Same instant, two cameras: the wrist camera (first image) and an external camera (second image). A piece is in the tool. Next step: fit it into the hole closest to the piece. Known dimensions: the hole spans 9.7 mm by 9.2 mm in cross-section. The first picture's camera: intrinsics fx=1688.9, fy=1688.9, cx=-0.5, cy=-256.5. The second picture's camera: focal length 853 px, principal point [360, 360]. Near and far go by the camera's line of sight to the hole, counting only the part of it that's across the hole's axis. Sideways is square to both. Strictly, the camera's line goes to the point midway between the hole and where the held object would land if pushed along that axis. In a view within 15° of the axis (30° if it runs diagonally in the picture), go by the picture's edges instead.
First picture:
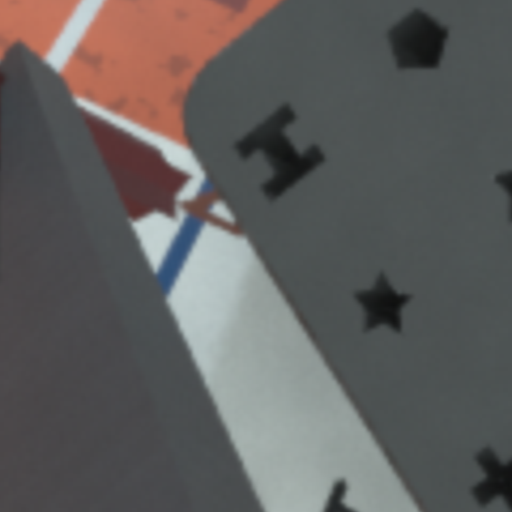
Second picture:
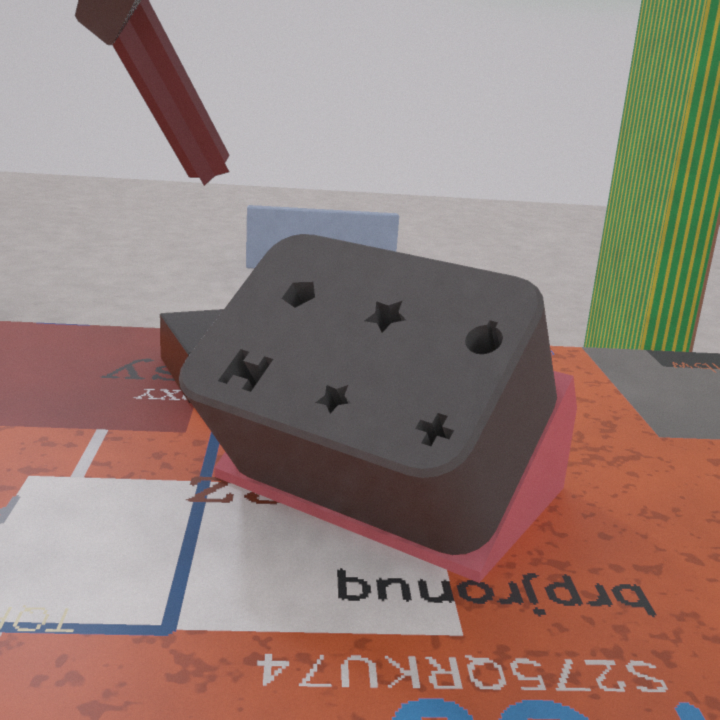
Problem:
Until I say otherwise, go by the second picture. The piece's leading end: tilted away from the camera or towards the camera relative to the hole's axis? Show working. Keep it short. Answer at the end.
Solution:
If it were straight, the piece would be seen about 57° from end-on
It's seen about 60° from end-on
Its rear end leans 60 - 57 = 3° away from the camera, so its leading end points towards the camera
=> towards
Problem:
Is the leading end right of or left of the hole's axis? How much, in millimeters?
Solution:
left, 2.3 mm
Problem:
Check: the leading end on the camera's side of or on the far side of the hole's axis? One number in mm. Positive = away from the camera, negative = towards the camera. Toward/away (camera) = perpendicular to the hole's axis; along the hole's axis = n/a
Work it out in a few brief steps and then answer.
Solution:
The second picture: leading end at [211, 170], hole at [334, 397]
The first picture: leading end at [159, 189], hole at [382, 304]
Let g be the gap along the axis, d the offset away from the second picture's camera, and s the offset to the right in the second picture
s ≈ -2.3 mm
In the second picture it looks 49.3 mm out along the axis: 0.64 g + 0.77 d + 0.01 s = 49.3
In the first picture it looks -2.7 mm across the axis (down is positive): -0.96 d - 0.29 s = -2.7
Solving: g = 72.8 mm, d = 3.5 mm
=> +3.5
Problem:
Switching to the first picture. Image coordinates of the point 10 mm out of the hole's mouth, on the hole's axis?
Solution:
[359, 295]
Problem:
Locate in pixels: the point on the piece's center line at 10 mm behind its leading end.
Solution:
[118, 169]
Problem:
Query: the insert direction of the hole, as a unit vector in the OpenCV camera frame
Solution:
[0.51, 0.39, 0.77]
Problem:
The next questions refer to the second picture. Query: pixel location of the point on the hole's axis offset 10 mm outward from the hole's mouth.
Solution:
[322, 374]
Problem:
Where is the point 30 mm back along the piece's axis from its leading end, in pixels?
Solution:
[134, 29]
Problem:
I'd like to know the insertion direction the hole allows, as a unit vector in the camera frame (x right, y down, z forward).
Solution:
[0.25, 0.61, 0.75]
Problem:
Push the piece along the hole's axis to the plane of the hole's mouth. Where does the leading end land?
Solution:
[321, 392]
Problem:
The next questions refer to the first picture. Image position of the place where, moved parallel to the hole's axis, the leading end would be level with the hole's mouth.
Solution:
[368, 279]
